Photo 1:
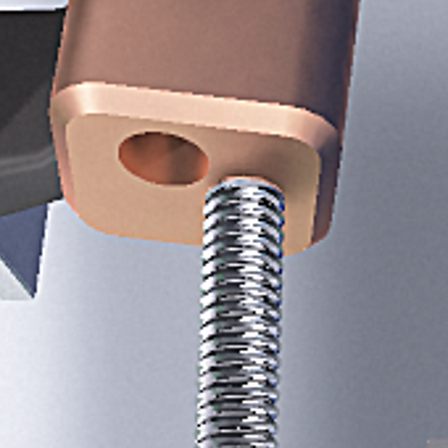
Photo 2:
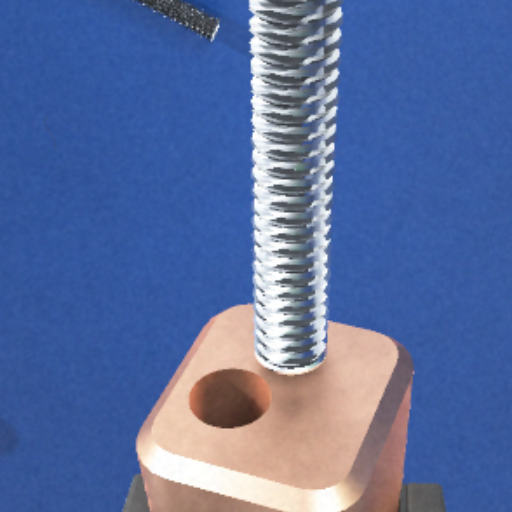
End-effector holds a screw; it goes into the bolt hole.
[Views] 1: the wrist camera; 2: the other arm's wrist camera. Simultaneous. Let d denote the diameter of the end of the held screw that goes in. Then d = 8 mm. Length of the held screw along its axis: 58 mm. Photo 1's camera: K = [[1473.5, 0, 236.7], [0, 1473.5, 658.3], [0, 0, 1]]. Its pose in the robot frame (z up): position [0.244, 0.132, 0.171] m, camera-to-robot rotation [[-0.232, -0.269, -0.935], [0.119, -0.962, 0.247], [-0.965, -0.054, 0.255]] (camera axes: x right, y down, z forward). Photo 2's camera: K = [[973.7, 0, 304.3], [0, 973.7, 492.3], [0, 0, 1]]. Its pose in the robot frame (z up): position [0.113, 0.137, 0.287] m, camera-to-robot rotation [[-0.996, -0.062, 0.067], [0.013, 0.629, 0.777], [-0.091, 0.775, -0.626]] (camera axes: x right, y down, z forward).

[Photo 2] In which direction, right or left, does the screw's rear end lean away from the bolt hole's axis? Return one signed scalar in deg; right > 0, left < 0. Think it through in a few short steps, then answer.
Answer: Tip at (290, 353)
30 mm back along its center line: (294, 78)
If it were straight, that would be at (281, 92)
The difference has a component of 15.6 px right
At about 11.69 px/mm, that's 15.6 / 11.69 = 1.3 mm
Its rear end leans asin(1.3 / 30) = 2° that way, so its tip points left
Answer: 2

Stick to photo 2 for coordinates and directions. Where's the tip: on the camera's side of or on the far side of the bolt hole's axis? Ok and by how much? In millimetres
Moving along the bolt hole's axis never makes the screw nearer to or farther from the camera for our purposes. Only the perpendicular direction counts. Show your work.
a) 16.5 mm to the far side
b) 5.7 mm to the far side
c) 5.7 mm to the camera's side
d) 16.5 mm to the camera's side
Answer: Photo 2: tip at (290, 353), bolt hole at (230, 397)
Photo 1: tip at (245, 196), bolt hole at (163, 159)
Let g be the gap along the axis, d the offset away from photo 2's camera, and s the offset to the right in photo 2
s ≈ 6.7 mm
In photo 2 it looks 4.1 mm out along the axis: 0.7 g + 0.71 d - 0.03 s = 4.1
In photo 1 it looks 1.9 mm out along the axis: 0.85 g - 0.27 d + 0.46 s = 1.9
Solving: g = 0.4 mm, d = 5.7 mm
Answer: b

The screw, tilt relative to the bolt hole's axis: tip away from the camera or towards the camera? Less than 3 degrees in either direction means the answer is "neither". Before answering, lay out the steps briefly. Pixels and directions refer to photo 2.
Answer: If it were straight, the screw would be seen about 47° from end-on
It's seen about 52° from end-on
Its rear end leans 52 - 47 = 5° away from the camera, so its tip points towards the camera
Answer: Towards

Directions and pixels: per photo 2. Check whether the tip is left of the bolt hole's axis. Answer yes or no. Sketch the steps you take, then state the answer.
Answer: Tip at (290, 353), bolt hole at (230, 397)
Gap along the axis ≈ 0.4 mm
Pushed straight in, it lands at (290, 356)
Its miss has a component of 63.0 px right
Scale that way ≈ 9.35 px/mm
Offset = 63.0 / 9.35 = 6.7 mm
Answer: No

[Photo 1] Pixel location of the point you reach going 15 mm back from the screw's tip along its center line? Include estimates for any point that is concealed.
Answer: (239, 338)

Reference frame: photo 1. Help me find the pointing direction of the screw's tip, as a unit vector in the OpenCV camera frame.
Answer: [0.03, -0.97, 0.24]

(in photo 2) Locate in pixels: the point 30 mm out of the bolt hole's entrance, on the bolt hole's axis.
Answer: (202, 138)

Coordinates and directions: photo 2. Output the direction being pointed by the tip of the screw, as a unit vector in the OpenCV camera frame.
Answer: [-0.02, 0.69, 0.73]

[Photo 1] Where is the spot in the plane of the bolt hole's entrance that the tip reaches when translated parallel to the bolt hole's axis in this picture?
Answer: (245, 192)
